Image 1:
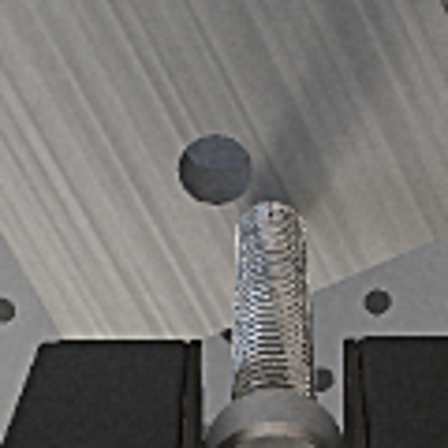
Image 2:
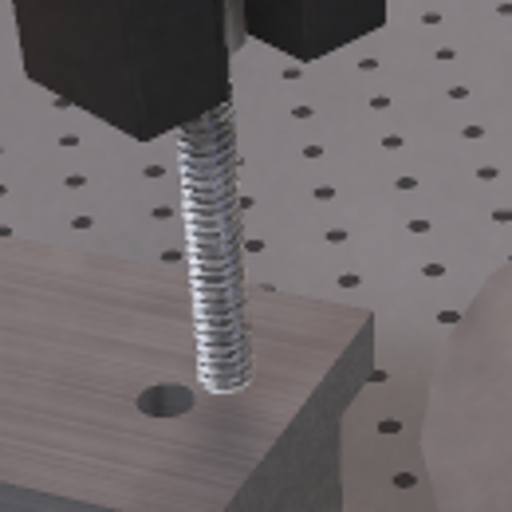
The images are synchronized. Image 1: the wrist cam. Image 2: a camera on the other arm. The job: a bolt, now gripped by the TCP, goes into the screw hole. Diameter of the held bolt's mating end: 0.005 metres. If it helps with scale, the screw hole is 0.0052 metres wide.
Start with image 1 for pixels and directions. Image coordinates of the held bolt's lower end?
(270, 233)

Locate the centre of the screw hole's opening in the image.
(215, 170)

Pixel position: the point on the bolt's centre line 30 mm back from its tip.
(274, 432)

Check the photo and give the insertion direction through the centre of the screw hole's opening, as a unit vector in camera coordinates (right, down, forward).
[-0.05, -0.47, 0.88]

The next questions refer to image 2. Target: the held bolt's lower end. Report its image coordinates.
(226, 380)

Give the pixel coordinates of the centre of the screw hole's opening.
(166, 400)

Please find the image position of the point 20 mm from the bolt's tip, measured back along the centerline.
(209, 177)

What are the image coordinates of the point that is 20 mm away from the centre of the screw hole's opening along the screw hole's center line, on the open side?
(151, 204)

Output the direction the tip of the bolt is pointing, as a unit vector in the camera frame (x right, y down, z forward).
[0.15, 0.77, 0.62]

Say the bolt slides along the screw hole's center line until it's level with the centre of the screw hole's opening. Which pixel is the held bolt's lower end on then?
(227, 401)

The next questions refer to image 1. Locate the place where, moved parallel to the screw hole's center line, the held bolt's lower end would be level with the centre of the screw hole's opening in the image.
(270, 220)

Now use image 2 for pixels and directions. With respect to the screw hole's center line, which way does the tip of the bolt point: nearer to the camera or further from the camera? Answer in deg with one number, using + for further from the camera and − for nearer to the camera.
-2

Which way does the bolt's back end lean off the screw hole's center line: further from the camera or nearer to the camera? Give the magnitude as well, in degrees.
further, 2 degrees

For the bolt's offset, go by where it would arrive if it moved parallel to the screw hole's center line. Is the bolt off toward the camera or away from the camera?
toward the camera

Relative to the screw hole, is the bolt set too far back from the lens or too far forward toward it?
Too far forward toward the lens, 0.8 mm.

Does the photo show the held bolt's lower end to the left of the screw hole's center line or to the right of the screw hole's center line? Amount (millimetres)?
right, 5.3 mm

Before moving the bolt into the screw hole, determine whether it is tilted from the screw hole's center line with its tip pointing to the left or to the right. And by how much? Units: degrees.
right, 1 degree

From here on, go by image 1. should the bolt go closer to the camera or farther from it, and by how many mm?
closer to the camera, 3.7 mm

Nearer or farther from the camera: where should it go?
nearer
